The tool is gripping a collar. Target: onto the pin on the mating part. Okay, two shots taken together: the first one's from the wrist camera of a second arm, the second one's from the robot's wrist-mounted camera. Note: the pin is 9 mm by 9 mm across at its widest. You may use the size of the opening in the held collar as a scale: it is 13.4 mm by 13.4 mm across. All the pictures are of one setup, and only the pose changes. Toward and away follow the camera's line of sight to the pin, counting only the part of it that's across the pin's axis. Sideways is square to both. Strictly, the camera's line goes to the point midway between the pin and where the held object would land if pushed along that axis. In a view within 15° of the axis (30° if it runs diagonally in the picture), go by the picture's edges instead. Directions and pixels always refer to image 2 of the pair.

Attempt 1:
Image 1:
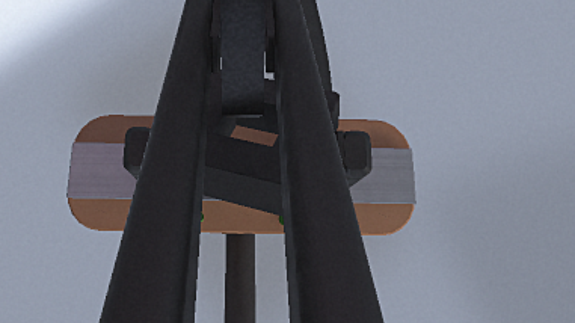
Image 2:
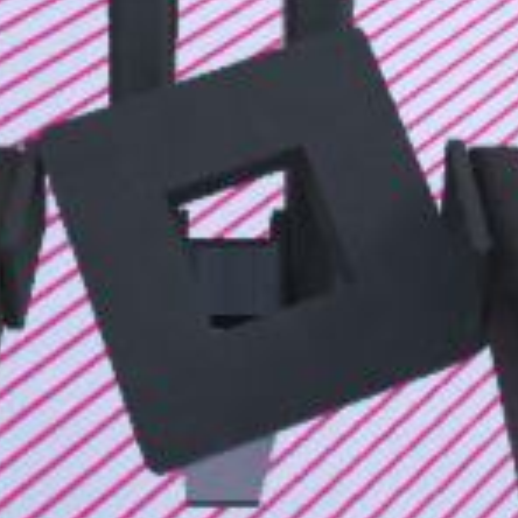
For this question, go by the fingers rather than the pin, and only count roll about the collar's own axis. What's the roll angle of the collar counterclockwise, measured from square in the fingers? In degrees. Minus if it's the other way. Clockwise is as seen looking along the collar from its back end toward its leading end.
20.3

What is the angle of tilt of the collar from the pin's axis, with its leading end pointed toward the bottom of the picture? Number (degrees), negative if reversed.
-4.5
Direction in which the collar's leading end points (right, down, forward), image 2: [-0.03, 0.31, 0.95]
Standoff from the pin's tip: 1 mm

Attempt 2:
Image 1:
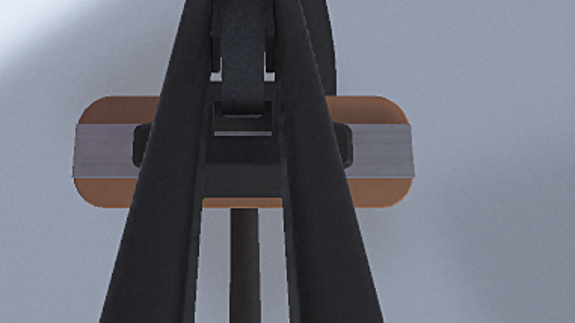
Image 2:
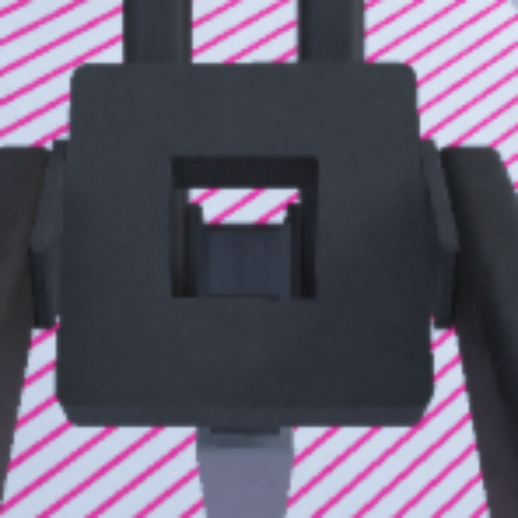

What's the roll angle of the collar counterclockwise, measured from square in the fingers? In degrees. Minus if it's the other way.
0.0

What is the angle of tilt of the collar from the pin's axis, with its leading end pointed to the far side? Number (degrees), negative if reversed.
0.0
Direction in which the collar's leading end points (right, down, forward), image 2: [0.02, 0.44, 0.90]
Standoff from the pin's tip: 2 mm

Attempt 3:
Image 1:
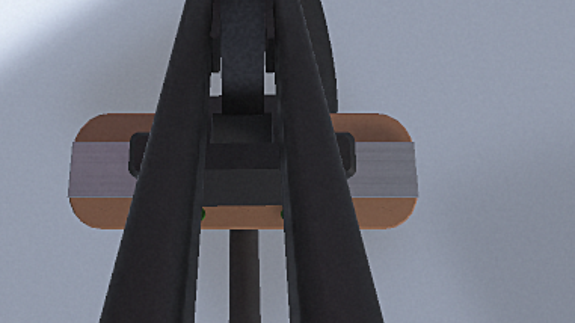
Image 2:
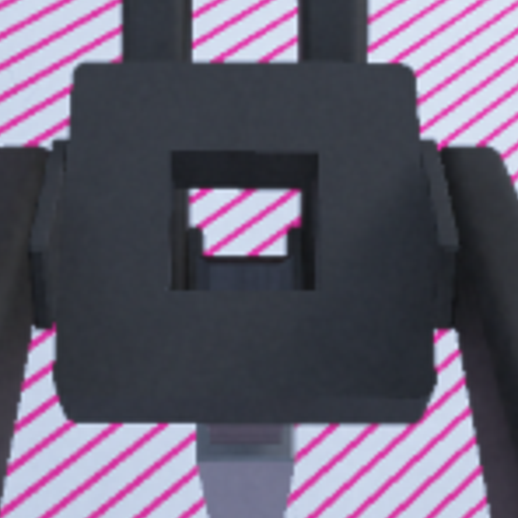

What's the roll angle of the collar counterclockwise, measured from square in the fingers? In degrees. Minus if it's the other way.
0.1

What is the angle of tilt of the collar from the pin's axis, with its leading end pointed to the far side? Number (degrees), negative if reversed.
-6.3
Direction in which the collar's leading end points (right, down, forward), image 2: [0.00, 0.50, 0.87]
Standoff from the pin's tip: 2 mm

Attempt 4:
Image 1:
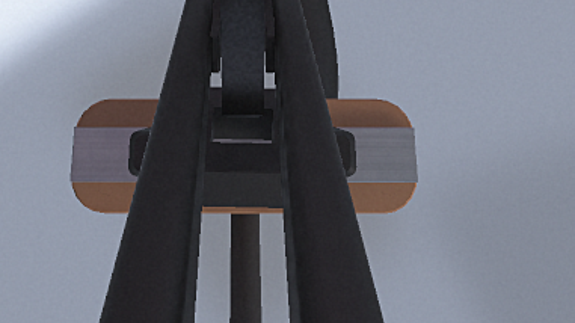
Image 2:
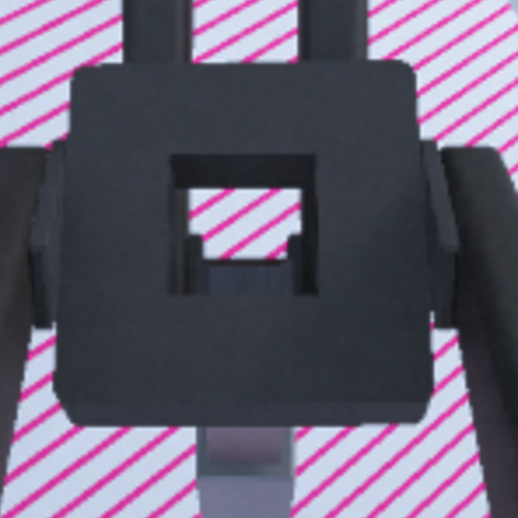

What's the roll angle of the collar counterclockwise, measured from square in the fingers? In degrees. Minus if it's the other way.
0.0

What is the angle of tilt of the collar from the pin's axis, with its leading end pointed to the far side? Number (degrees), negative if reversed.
-1.4
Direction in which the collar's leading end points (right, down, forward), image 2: [0.04, 0.46, 0.89]
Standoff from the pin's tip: 2 mm

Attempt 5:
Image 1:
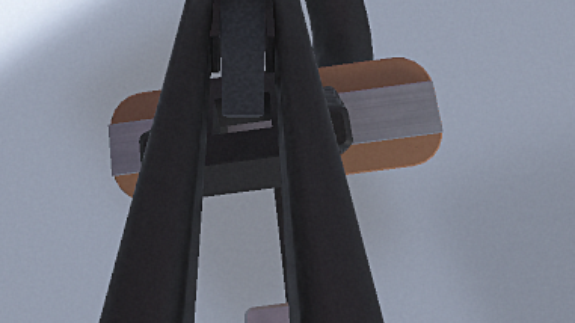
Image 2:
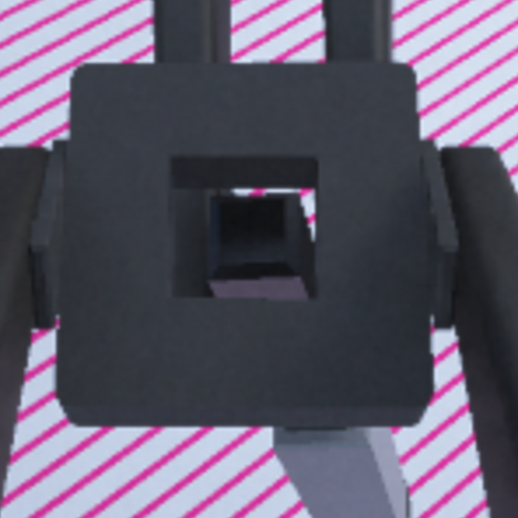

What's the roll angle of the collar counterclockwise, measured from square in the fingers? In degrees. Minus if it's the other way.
0.0

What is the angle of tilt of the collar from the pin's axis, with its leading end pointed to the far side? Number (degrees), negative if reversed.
6.2
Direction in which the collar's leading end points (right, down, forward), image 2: [0.02, 0.44, 0.90]
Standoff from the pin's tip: 3 mm
